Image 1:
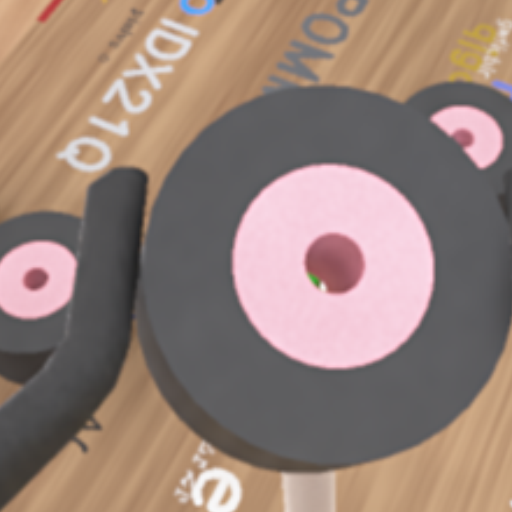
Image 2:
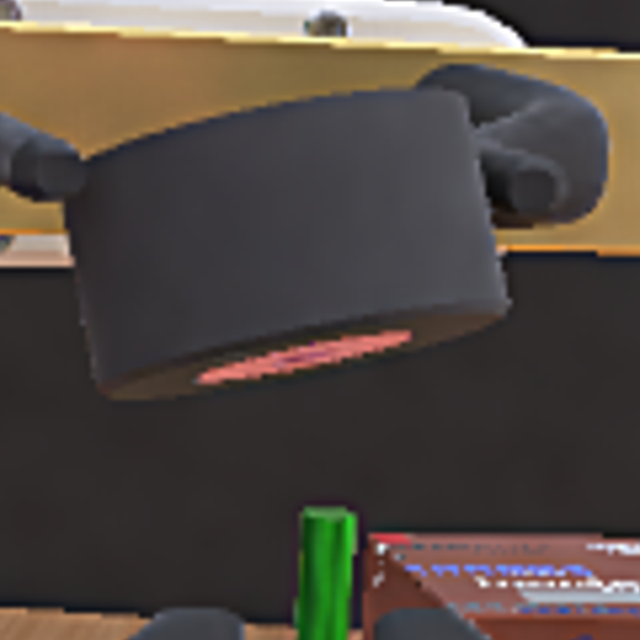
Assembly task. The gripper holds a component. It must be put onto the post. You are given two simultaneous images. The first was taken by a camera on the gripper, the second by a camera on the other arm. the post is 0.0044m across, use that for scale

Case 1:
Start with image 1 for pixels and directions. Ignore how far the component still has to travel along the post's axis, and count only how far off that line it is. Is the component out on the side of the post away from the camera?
No
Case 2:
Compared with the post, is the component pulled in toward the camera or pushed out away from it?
Pulled in
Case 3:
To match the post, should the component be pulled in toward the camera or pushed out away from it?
Pushed out
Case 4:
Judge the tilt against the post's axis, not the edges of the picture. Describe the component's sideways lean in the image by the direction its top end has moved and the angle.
Right, 10°
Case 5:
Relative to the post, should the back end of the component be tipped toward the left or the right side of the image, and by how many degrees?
Toward the left side, 10 degrees
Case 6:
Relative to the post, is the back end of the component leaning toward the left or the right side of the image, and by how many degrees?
Toward the right side, 10 degrees
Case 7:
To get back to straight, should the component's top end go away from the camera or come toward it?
Away
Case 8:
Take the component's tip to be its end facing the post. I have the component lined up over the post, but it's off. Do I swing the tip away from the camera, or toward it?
Toward the camera.
